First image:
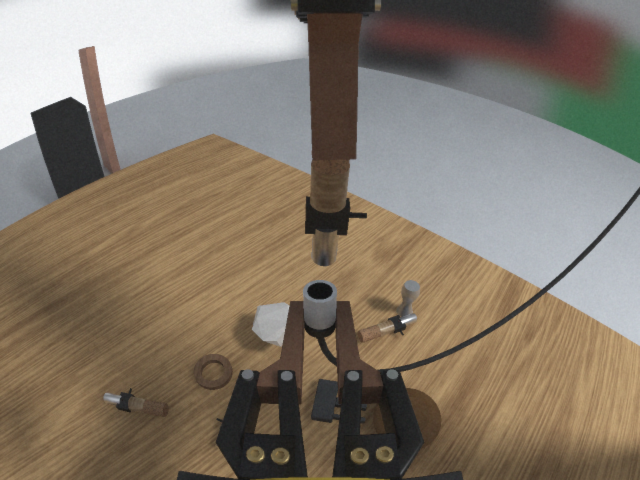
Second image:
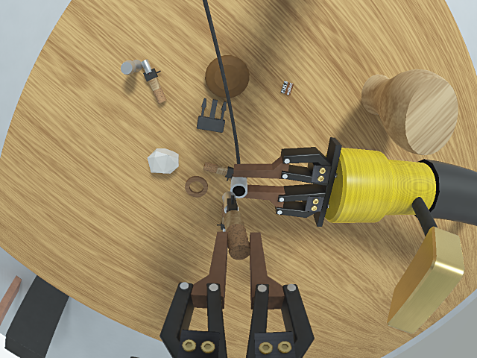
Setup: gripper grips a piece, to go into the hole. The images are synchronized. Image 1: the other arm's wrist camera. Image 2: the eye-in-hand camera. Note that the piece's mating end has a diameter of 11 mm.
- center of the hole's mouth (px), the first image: [319, 290]
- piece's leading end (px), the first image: [324, 257]
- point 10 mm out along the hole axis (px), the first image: [319, 273]
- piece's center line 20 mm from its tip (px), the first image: [326, 222]
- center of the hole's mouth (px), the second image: [238, 191]
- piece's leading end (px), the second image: [228, 196]
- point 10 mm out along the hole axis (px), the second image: [238, 197]
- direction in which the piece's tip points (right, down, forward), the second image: [-0.13, -0.46, 0.88]
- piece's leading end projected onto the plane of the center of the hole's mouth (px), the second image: [229, 189]
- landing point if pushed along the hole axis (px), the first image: [323, 278]
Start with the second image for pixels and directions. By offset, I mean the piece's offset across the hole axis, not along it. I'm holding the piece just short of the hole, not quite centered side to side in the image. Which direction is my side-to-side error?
Leftward.
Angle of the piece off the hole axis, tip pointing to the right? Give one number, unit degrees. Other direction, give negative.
-8
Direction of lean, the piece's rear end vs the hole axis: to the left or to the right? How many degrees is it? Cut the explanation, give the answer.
8° right
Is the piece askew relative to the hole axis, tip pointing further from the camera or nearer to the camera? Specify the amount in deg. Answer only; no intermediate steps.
3° further
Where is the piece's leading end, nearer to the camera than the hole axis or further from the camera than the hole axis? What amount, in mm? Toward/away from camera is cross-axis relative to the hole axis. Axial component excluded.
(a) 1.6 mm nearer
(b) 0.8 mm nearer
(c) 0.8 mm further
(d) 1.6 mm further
a
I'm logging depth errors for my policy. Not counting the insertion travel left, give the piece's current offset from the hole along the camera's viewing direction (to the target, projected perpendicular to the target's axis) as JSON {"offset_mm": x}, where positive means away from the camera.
{"offset_mm": -1.6}
